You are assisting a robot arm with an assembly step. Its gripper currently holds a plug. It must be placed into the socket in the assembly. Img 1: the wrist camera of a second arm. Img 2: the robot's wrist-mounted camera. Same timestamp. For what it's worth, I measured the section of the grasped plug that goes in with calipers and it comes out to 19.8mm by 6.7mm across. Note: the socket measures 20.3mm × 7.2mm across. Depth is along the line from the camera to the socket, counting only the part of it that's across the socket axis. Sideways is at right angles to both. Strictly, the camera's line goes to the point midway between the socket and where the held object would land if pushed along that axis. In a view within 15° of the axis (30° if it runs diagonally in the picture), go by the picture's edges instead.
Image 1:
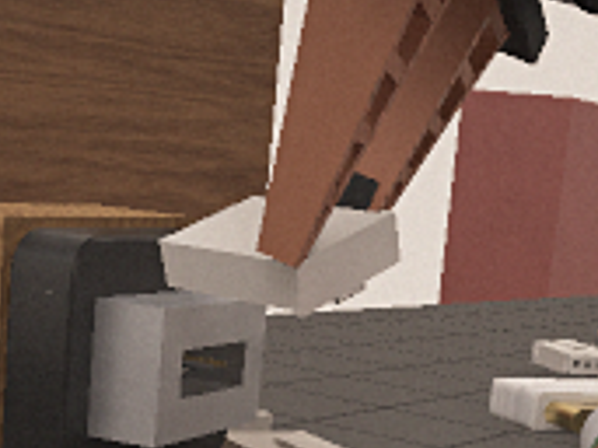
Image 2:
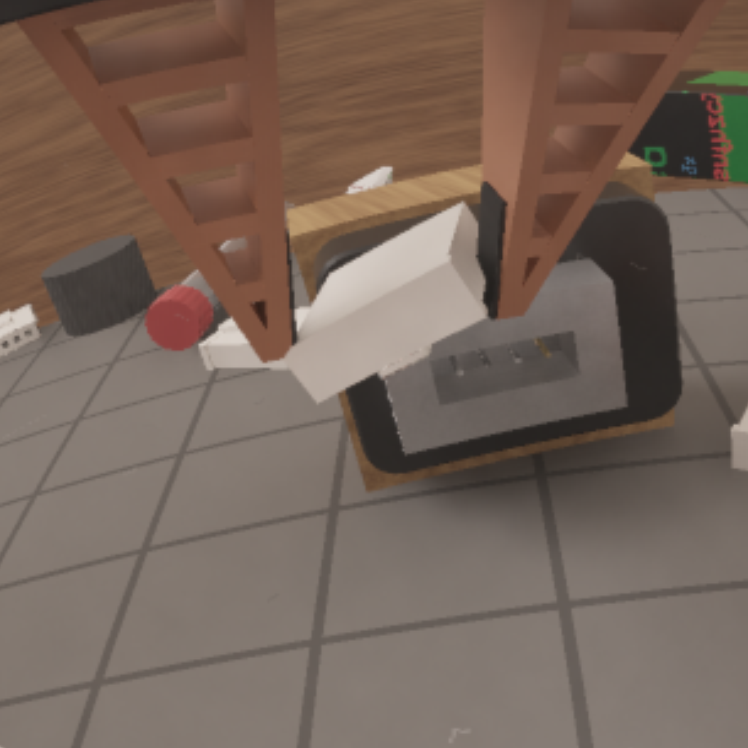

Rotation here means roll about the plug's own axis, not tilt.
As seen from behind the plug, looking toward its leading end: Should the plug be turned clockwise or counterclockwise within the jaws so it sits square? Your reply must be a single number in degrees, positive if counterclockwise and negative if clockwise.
-29
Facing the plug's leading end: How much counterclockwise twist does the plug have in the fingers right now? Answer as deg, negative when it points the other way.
-29
